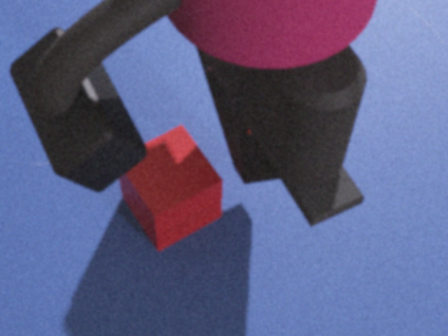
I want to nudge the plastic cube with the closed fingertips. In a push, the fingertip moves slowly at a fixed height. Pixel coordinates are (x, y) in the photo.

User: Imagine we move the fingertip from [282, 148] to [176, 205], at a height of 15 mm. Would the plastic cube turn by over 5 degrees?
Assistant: Yes
